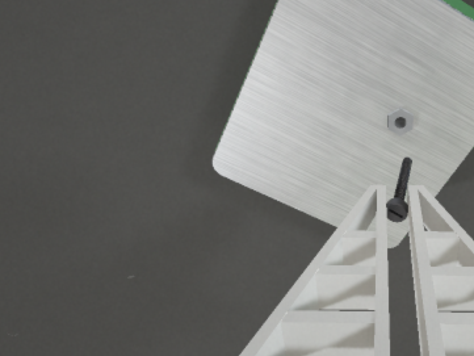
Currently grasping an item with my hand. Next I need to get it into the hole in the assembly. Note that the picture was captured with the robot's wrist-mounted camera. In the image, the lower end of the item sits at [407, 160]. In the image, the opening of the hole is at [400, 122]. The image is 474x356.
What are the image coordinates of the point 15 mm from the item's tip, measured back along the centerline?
[401, 186]
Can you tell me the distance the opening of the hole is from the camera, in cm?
14.4 cm
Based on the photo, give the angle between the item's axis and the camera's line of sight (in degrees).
29
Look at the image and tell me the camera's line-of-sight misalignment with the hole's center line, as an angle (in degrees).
23
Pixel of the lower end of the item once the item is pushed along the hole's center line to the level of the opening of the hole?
[402, 122]
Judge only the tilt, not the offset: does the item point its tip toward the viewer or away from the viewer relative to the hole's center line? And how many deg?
1° away
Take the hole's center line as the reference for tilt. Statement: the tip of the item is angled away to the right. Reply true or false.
true
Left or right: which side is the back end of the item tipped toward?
Left
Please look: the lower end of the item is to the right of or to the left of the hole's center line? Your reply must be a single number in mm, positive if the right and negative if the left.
+0.7
